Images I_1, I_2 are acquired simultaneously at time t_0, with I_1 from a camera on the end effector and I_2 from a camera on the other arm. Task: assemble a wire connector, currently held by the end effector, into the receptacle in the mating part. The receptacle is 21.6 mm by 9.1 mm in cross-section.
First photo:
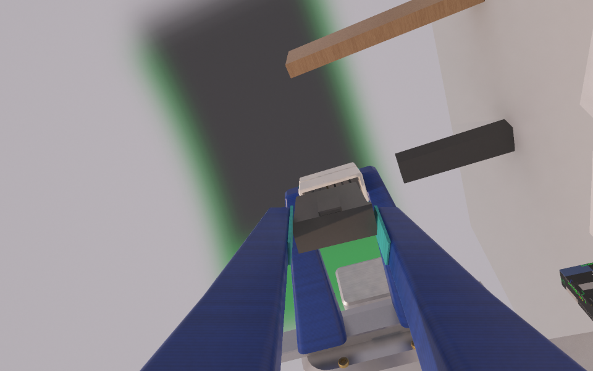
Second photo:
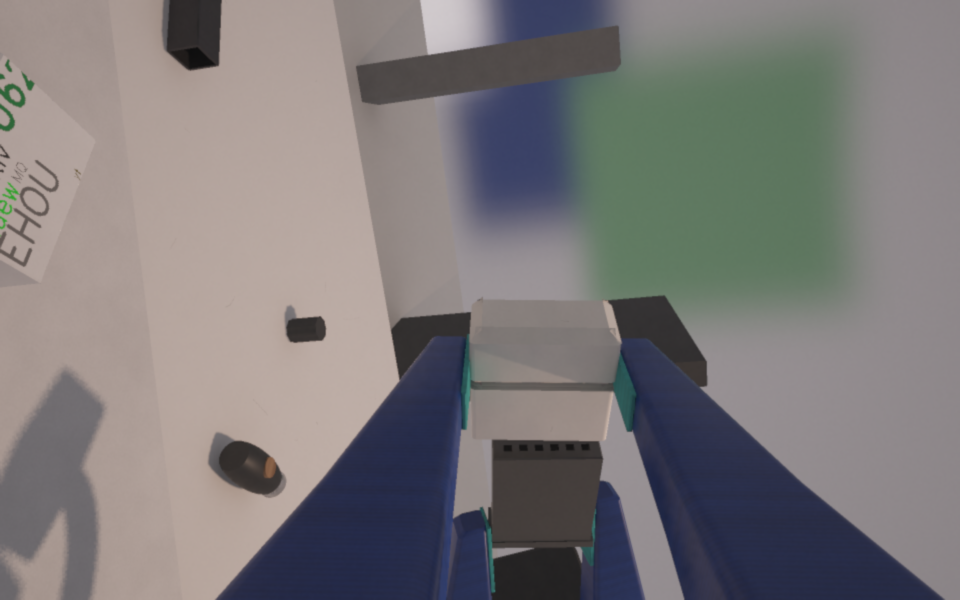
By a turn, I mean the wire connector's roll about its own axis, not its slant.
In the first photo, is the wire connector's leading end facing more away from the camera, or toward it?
Away

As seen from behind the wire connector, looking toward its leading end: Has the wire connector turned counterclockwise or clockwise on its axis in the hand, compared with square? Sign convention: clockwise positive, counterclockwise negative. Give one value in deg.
-14

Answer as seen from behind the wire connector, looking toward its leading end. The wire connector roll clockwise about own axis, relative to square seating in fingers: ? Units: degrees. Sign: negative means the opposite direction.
-14

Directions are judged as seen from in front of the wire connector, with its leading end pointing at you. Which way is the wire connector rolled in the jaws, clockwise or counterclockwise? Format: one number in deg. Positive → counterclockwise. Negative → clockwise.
-14
